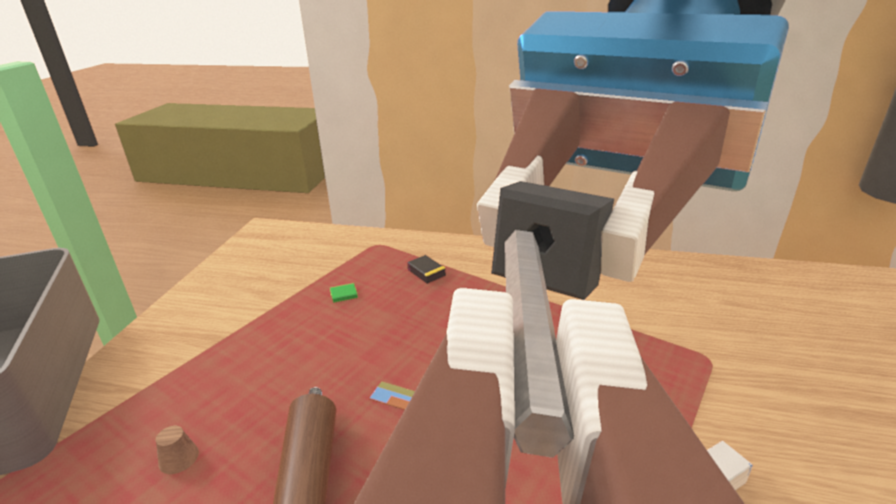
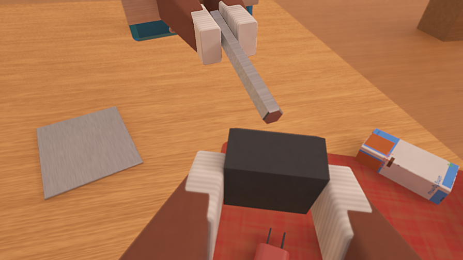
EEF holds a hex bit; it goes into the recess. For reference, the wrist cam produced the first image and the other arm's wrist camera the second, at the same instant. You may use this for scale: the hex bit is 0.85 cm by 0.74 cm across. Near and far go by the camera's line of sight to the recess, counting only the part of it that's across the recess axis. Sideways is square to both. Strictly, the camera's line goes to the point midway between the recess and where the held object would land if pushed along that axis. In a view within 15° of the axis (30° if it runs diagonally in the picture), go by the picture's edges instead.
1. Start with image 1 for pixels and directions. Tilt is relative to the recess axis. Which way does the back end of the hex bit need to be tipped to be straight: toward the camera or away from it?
The back end needs to be tipped away from the camera.
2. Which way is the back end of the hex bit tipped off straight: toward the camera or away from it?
The back end is tipped toward the camera.
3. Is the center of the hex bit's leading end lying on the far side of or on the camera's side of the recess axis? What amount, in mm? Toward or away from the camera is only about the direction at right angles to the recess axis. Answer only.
Camera's side, 1 mm
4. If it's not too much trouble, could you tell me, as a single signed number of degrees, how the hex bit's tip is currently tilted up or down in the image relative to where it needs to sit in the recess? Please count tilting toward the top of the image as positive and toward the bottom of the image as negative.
+18°
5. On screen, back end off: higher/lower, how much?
Lower, 18°
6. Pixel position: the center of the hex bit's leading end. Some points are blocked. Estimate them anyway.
(521, 244)
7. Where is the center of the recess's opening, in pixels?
(539, 238)
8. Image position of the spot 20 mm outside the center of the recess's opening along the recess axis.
(508, 257)
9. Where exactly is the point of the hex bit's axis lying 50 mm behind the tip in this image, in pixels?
(532, 343)
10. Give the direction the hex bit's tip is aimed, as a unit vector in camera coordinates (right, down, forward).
[0.10, -0.35, 0.93]
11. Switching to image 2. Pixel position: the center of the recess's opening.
(272, 148)
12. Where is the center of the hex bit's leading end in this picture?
(273, 117)
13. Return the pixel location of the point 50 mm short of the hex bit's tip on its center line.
(228, 41)
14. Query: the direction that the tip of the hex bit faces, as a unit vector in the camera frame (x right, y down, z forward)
[0.34, 0.75, -0.57]
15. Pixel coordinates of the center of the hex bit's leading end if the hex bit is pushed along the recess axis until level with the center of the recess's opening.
(272, 145)
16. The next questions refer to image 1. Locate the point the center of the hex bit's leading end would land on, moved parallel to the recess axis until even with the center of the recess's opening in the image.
(540, 233)
